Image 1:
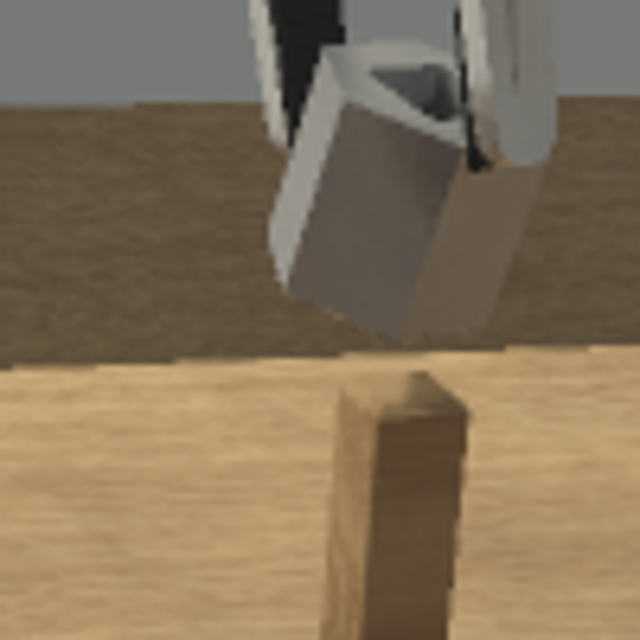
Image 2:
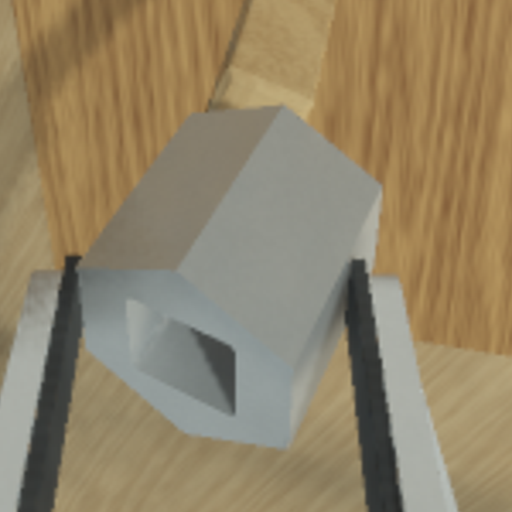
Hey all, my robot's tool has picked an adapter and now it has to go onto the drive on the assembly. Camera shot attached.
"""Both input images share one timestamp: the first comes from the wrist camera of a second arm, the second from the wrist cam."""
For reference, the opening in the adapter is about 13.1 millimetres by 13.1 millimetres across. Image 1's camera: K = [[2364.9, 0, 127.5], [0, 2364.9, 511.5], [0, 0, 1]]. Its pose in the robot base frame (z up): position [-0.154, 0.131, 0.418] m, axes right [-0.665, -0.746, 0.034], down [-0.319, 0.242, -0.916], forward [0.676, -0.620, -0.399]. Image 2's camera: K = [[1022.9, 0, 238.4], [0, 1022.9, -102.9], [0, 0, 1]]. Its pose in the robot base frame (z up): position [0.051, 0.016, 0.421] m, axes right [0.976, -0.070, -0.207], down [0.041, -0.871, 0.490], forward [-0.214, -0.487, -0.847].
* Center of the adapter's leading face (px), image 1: (374,282)
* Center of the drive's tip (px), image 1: (404,388)
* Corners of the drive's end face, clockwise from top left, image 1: (348,377), (426,370), (462,400), (381,407)
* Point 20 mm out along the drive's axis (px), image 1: (418,231)
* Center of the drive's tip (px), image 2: (254,120)
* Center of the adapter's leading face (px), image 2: (282,188)
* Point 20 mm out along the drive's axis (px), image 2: (221,232)
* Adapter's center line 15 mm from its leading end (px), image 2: (227,280)
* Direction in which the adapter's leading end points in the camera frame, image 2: [0.45, -0.49, 0.74]
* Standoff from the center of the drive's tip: 12 mm
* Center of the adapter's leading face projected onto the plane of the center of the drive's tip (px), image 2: (297,122)
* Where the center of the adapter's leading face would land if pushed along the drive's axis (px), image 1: (367,375)
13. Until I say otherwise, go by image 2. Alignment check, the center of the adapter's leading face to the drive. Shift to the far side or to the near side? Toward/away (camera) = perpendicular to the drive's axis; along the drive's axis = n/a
Far side
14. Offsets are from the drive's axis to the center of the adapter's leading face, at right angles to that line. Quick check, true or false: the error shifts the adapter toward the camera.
True
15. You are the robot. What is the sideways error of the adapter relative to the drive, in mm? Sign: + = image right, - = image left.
+6 mm
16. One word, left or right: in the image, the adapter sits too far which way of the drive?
right
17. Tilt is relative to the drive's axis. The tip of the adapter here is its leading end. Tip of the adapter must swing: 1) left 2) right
1
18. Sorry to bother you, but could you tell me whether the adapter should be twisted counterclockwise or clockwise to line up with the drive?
Clockwise
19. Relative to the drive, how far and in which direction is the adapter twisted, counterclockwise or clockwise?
It's twisted 18.9° counterclockwise.
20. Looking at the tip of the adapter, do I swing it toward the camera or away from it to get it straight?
Away
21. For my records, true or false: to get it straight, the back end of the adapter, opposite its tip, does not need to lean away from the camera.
True
